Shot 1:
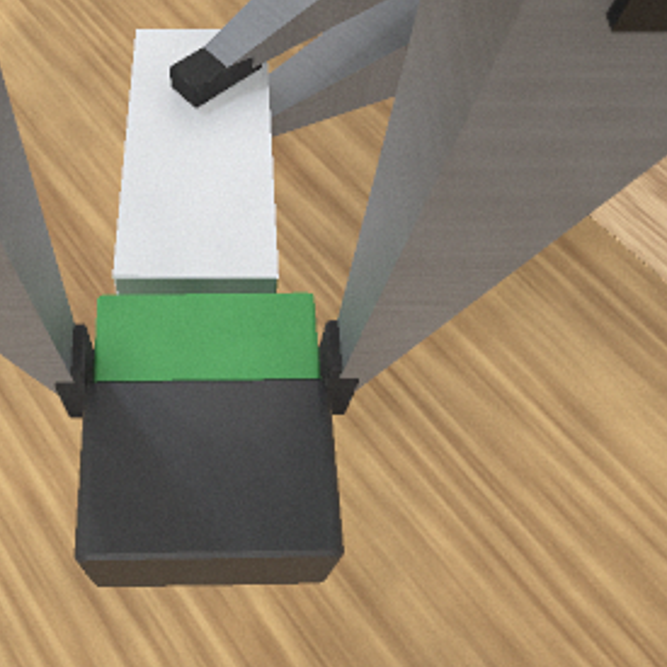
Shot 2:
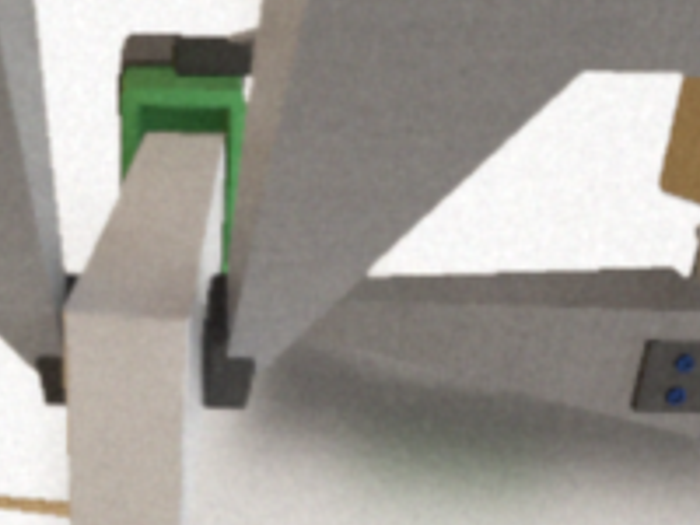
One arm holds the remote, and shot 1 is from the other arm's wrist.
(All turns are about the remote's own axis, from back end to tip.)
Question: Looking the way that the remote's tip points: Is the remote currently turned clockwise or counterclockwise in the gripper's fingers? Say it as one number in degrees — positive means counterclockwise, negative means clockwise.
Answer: 0
